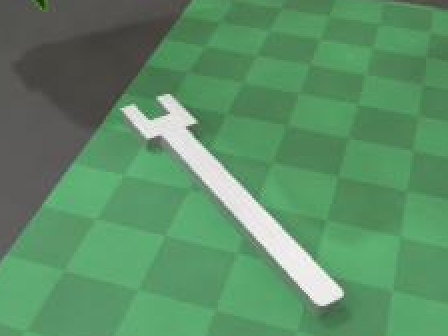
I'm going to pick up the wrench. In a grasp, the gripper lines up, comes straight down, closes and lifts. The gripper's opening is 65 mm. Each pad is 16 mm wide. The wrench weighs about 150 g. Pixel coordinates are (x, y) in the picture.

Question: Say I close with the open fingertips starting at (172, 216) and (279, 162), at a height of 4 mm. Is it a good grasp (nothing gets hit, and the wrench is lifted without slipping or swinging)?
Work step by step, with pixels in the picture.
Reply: Way in: clear.
The fingers overlap it by 4 mm from their tips.
Width at the pads: 14 mm
Once gripped, the pads press on it head-on.
Weight: about 150 g
Center of mass: (215, 183), 7 mm horizontally from the middle of where it's gripped
The pads can hold that.
Answer: Yes.
